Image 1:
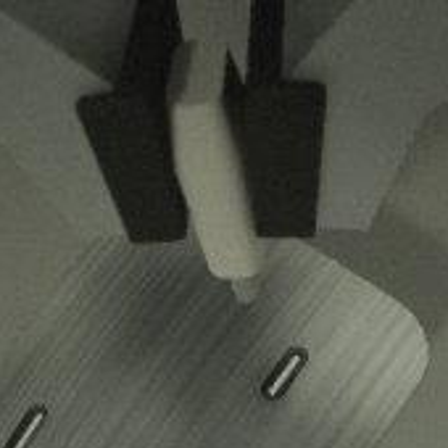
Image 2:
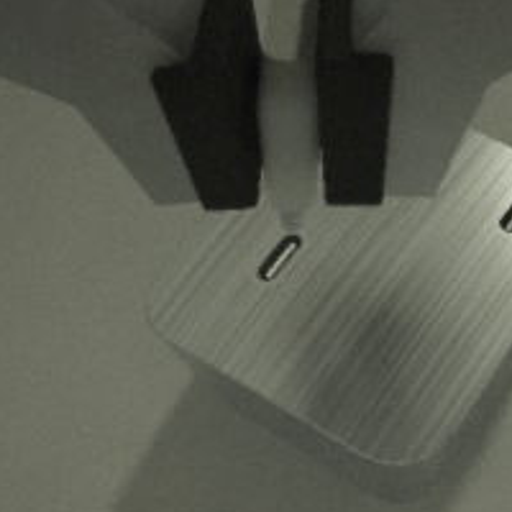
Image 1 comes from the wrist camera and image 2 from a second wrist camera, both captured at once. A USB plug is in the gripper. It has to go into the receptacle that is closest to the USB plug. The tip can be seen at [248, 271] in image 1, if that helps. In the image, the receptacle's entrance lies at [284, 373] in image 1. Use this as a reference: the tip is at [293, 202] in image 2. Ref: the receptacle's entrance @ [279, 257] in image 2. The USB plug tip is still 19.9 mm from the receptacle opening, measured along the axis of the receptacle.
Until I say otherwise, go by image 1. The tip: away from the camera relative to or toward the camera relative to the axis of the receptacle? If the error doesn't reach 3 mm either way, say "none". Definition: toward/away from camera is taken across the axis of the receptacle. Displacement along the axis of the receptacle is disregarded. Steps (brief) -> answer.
Image 1: tip at [248, 271], receptacle at [284, 373]
Image 2: tip at [293, 202], receptacle at [279, 257]
Let g be the gap along the axis, d the offset away from image 1's camera, and s the offset to the right in image 1
s ≈ -6.2 mm
In image 1 it looks 9.9 mm out along the axis: 0.33 g + 0.94 d + 0.1 s = 9.9
In image 2 it looks 5.6 mm out along the axis: 0.56 g - 0.74 d + 0.37 s = 5.6
Solving: g = 19.7 mm, d = 4.3 mm
So: away
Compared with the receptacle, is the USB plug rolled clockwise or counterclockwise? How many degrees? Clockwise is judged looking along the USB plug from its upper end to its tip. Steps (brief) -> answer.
Across its tip, its midline runs from [236, 272] to [259, 271]
Matched to the receptacle, that would run from [238, 267] to [257, 276]
So it's rolled about 33° counterclockwise
So: counterclockwise, 33 degrees
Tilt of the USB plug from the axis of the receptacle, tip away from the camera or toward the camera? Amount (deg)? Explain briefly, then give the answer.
Tip at [248, 271]
20 mm back along its center line: [216, 145]
If it were straight, that would be at [256, 161]
The difference has a component of 15.0 px away from the camera
At about 9.25 px/mm, that's 15.0 / 9.25 = 1.6 mm
Its upper end leans asin(1.6 / 20) = 5° that way, so its tip points toward the camera
So: toward, 5 degrees
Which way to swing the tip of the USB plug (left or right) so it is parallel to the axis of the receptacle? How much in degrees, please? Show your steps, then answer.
Tip at [248, 271]
20 mm back along its center line: [216, 145]
If it were straight, that would be at [256, 161]
The difference has a component of 43.8 px left
At about 12.67 px/mm, that's 43.8 / 12.67 = 3.5 mm
Its upper end leans asin(3.5 / 20) = 10° that way, so its tip points right
So: left, 10 degrees
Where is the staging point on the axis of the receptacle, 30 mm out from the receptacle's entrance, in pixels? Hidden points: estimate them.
[313, 272]
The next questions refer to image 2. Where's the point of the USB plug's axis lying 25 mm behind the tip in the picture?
[292, 52]
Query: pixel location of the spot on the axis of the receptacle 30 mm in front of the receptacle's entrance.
[227, 118]
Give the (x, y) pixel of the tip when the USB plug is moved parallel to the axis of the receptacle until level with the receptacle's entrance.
[317, 284]
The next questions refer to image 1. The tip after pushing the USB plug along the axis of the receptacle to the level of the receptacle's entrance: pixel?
[243, 337]
